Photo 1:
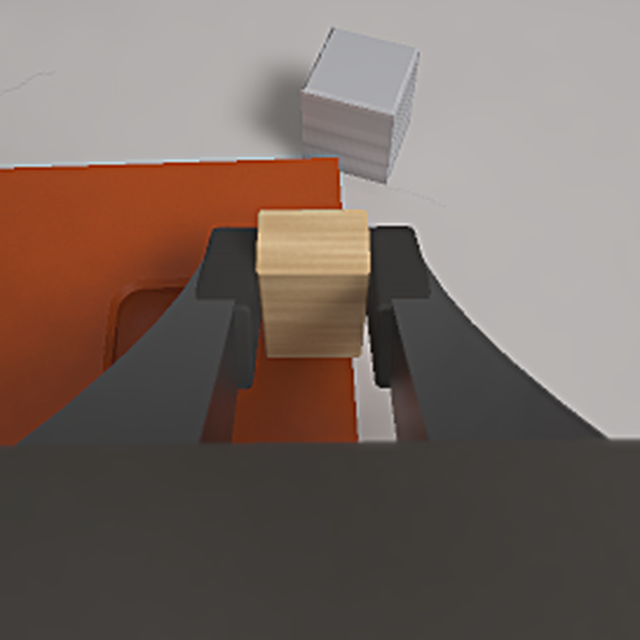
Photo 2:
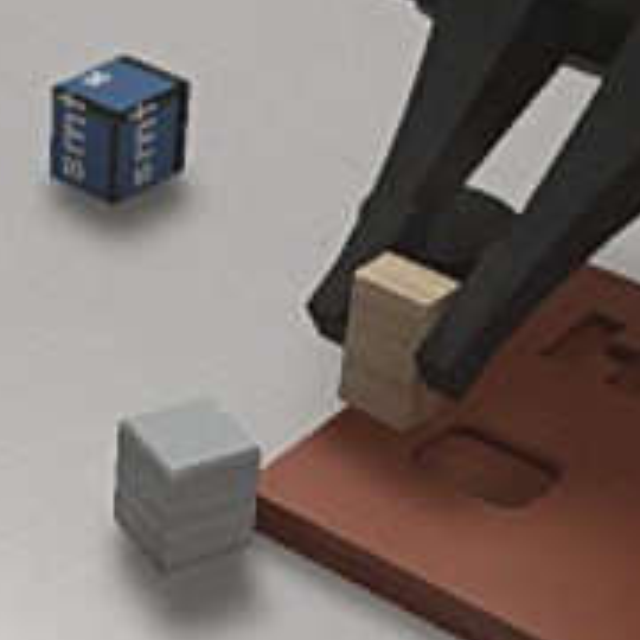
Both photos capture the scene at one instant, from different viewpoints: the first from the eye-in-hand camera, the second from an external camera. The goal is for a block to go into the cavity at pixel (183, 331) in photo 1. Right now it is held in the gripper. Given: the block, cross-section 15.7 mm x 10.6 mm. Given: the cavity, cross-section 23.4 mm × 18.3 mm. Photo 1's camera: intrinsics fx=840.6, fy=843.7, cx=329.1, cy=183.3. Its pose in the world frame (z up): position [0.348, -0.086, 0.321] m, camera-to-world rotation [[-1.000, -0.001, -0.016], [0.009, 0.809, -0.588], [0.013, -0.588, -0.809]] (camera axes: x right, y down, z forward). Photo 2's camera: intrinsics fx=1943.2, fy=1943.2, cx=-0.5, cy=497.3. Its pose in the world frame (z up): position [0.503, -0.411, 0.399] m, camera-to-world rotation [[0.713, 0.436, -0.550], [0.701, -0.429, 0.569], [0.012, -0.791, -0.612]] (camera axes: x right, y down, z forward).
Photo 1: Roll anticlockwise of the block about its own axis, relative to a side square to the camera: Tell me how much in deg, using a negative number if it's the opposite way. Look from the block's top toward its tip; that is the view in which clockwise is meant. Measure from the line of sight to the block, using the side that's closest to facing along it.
0
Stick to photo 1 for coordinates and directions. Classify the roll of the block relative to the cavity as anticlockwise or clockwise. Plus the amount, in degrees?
2° clockwise
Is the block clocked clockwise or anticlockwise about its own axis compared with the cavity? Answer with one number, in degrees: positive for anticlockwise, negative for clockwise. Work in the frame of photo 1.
-2
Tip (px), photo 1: (313,328)
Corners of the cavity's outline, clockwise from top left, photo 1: (118,286), (253,281), (253,380), (107,386)
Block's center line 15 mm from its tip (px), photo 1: (313,283)
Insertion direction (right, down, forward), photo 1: [-0.01, 0.59, 0.81]
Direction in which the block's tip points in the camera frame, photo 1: [-0.01, 0.59, 0.81]
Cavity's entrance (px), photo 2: (484,461)
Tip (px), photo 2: (386,404)
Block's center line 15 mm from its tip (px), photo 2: (397,336)
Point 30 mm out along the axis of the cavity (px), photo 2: (513,319)
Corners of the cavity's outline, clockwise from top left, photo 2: (401,456), (455,414), (568,465), (515,511)
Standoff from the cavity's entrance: 2 mm
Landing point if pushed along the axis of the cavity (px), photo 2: (385,411)
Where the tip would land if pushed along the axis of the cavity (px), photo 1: (313,332)
